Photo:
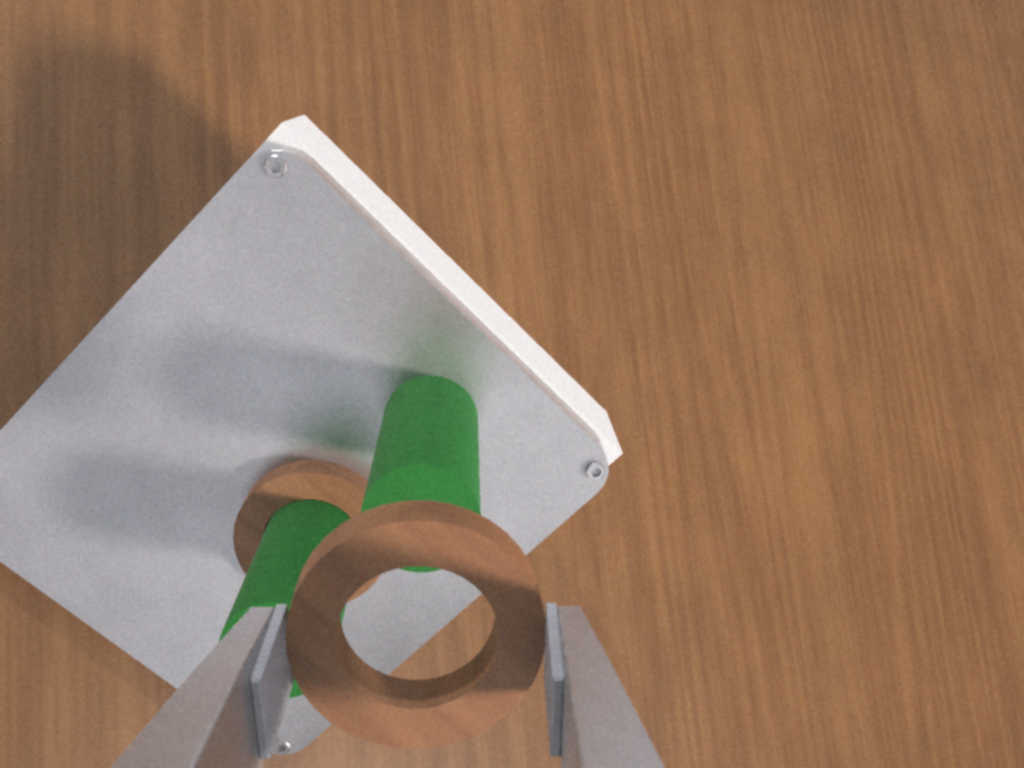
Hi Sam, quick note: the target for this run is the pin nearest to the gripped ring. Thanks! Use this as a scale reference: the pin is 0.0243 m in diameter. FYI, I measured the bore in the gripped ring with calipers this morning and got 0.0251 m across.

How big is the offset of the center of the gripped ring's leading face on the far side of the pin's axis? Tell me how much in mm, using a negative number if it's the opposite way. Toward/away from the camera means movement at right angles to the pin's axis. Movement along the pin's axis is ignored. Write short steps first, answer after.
Leading end at (418,613), pin at (420,520)
Gap along the axis ≈ 36.7 mm
Pushed straight on, it lands at (427,508)
Its miss has a component of 12.6 px closer to the camera
Scale that way ≈ 4.44 px/mm
Offset = 12.6 / 4.44 = 2.8 mm
Final answer: -2.8
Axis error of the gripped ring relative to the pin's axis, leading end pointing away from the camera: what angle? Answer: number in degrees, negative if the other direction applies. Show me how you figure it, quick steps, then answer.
Leading end at (418,613)
10 mm back along its center line: (417,647)
If it were straight, that would be at (414,650)
The difference has a component of 3.2 px closer to the camera
At about 5.53 px/mm, that's 3.2 / 5.53 = 0.6 mm
Its rear end leans asin(0.6 / 10) = 3° that way, so its leading end points farther from the camera
Final answer: 3
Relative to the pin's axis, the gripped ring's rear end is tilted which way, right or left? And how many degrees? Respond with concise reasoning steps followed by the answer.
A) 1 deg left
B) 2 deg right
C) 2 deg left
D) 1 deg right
Leading end at (418,613)
10 mm back along its center line: (417,647)
If it were straight, that would be at (414,650)
The difference has a component of 2.0 px right
At about 6.58 px/mm, that's 2.0 / 6.58 = 0.3 mm
Its rear end leans asin(0.3 / 10) = 2° that way, so its leading end points left
Final answer: B
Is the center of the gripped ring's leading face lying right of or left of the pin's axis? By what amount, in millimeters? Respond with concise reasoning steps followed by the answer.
Leading end at (418,613), pin at (420,520)
Gap along the axis ≈ 36.7 mm
Pushed straight on, it lands at (427,508)
Its miss has a component of 5.7 px right
Scale that way ≈ 4.99 px/mm
Offset = 5.7 / 4.99 = 1.1 mm
Final answer: right, 1.1 mm
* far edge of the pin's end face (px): (415,572)
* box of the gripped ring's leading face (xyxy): [293, 500, 540, 717]
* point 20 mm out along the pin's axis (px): (415,573)
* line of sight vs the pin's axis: 28 deg
